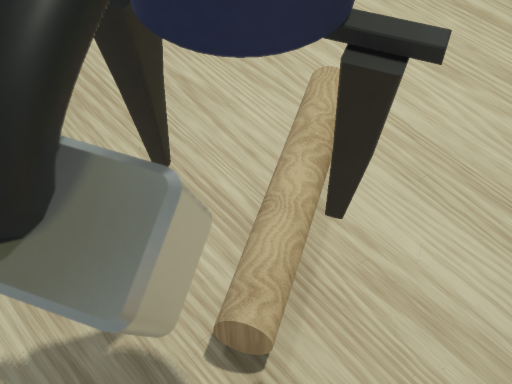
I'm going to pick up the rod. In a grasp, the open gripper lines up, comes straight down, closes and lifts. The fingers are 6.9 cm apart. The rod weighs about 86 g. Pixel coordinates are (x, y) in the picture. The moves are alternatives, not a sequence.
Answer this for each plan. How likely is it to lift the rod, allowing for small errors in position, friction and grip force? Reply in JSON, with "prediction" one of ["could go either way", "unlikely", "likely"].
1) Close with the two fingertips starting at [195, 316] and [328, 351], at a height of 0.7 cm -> {"prediction": "likely"}
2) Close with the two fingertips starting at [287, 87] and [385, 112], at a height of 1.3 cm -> {"prediction": "likely"}
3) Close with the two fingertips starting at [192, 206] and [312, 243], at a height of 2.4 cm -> {"prediction": "could go either way"}
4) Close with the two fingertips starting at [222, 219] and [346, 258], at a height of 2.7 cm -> {"prediction": "unlikely"}
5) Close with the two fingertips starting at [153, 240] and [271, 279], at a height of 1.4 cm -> {"prediction": "unlikely"}
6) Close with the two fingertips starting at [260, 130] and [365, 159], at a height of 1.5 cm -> {"prediction": "likely"}
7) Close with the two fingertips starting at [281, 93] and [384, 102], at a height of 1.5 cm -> {"prediction": "likely"}
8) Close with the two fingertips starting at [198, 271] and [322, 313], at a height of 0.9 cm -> {"prediction": "likely"}
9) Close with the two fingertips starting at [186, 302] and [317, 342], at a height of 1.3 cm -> {"prediction": "likely"}
